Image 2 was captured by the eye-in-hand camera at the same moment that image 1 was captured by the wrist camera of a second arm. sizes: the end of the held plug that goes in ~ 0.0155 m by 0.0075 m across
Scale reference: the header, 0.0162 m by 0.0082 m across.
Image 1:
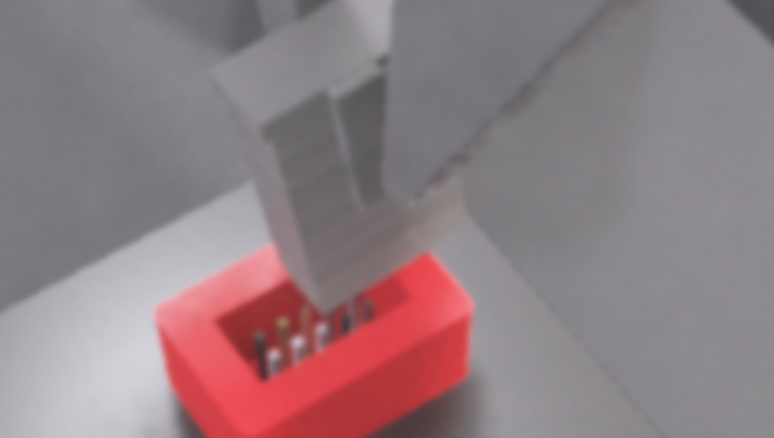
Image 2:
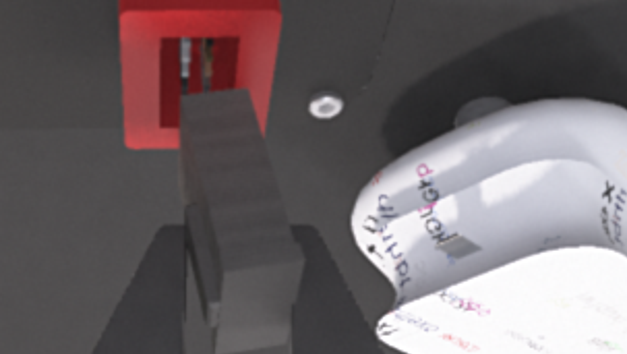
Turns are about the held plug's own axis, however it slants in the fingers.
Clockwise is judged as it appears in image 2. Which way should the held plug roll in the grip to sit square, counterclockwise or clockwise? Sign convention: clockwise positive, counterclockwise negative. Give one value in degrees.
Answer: -4

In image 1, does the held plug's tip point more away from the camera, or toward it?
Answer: away
